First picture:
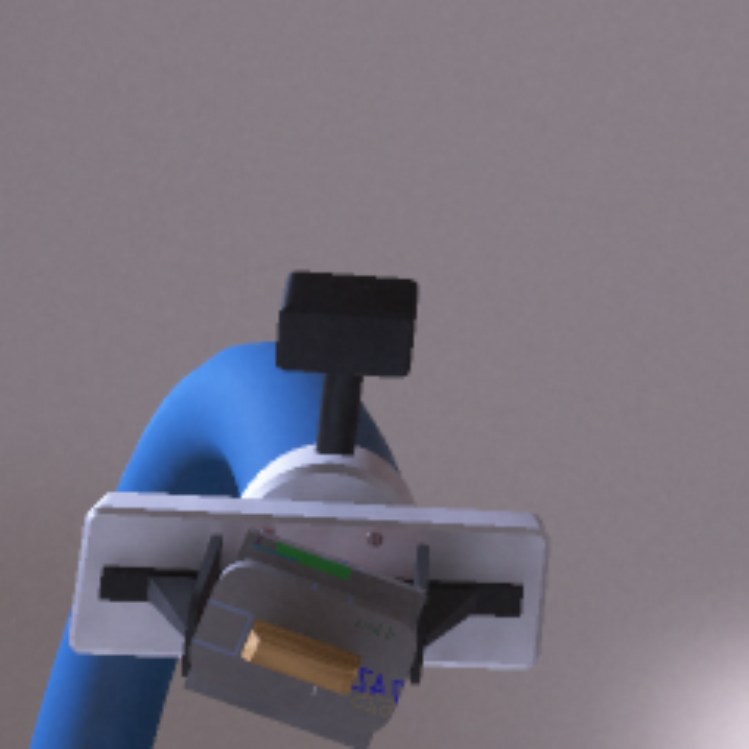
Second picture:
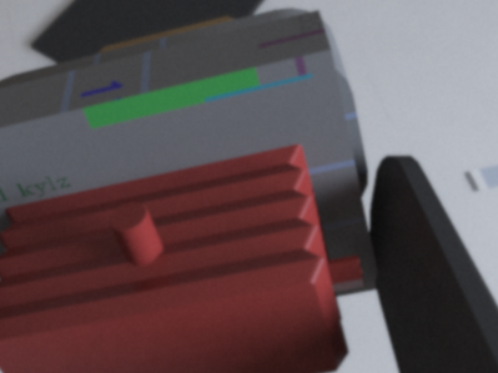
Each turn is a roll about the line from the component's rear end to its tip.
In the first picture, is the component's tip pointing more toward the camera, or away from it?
Toward
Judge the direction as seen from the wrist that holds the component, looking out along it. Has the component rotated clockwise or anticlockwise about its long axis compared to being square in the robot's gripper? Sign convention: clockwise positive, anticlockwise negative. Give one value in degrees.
-16
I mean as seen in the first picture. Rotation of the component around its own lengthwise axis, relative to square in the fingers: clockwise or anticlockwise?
Clockwise
